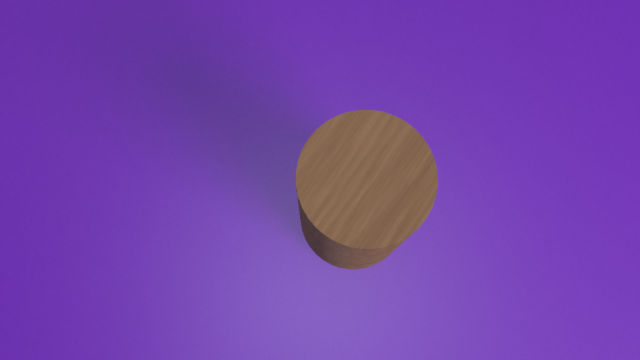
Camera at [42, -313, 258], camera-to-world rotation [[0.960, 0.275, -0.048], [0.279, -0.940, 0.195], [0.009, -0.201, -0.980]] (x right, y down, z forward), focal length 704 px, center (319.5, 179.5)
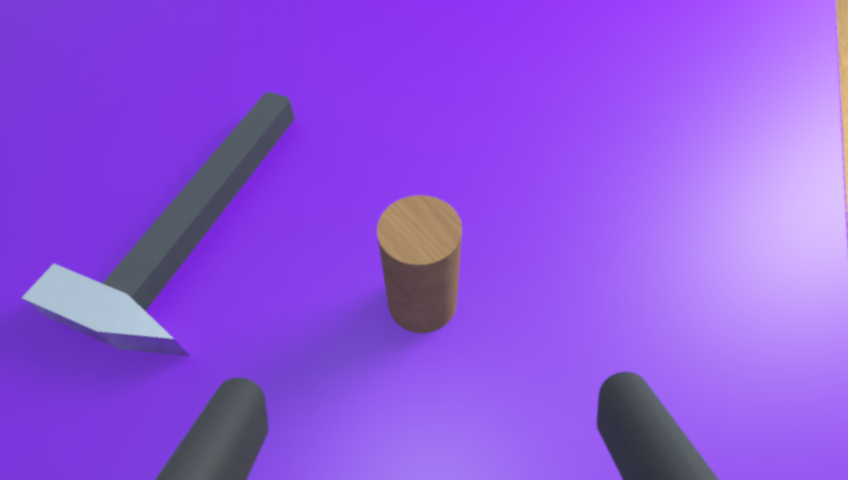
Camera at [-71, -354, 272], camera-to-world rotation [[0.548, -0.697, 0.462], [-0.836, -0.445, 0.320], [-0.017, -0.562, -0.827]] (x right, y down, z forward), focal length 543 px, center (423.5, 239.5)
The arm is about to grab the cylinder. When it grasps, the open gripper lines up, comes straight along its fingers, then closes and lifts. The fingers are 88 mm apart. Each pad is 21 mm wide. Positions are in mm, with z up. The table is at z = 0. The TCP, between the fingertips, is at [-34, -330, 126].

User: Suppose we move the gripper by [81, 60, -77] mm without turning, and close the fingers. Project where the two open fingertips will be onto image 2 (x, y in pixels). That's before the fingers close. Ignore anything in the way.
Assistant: [329, 251] and [509, 248]

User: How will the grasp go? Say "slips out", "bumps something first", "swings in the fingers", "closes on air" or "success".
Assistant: success

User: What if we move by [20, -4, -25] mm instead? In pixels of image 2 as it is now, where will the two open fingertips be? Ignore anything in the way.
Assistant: [339, 388] and [613, 384]

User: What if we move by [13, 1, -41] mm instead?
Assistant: [322, 413] and [579, 409]

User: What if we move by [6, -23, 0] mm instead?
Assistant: [348, 437] and [687, 433]

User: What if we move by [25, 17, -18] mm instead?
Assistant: [296, 333] and [564, 329]

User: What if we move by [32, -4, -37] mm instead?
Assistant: [366, 371] and [619, 367]

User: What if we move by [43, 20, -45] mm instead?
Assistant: [336, 323] and [564, 319]

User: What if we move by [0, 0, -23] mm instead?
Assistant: [287, 433] and [577, 429]
